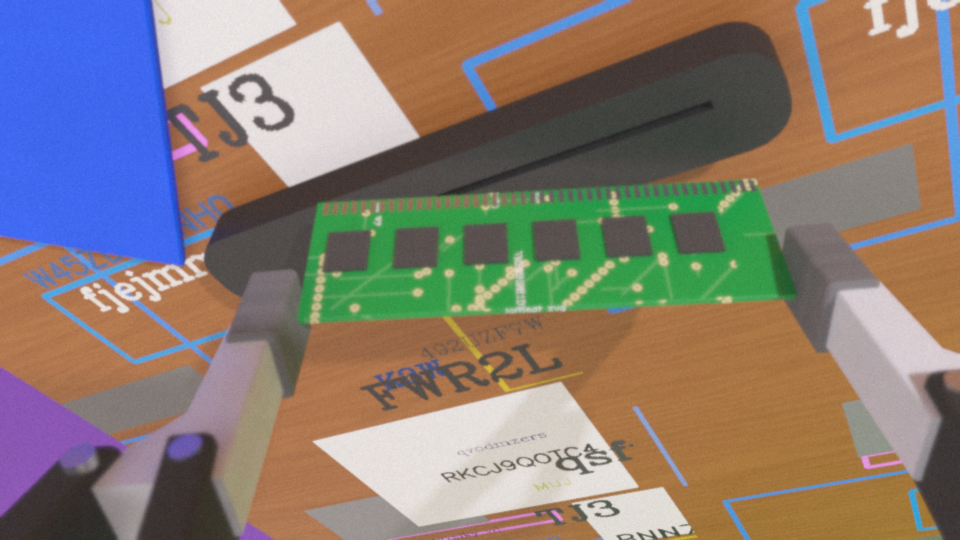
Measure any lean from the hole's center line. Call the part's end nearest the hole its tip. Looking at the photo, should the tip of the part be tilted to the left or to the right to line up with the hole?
To the right.

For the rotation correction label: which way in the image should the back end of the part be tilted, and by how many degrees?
Left, 4°

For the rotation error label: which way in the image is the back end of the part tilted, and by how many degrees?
Right, 4°

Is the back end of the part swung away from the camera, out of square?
Yes

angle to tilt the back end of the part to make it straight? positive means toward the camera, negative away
+2°

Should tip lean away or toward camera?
away

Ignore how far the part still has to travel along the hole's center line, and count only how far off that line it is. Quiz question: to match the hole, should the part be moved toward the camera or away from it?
Away from it

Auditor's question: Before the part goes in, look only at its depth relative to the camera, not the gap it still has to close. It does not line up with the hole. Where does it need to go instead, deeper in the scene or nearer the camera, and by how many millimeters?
Deeper in the scene, 1.9 mm

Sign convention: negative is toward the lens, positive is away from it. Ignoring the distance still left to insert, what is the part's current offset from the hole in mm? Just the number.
-1.9

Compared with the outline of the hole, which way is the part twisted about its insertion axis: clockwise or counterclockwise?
It's twisted clockwise.

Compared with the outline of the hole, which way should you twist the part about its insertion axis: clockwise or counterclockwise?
Twist it counterclockwise.

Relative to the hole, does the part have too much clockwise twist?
Yes.

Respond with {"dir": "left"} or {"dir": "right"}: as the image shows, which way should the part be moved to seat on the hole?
{"dir": "left"}

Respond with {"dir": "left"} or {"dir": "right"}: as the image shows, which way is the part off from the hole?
{"dir": "right"}
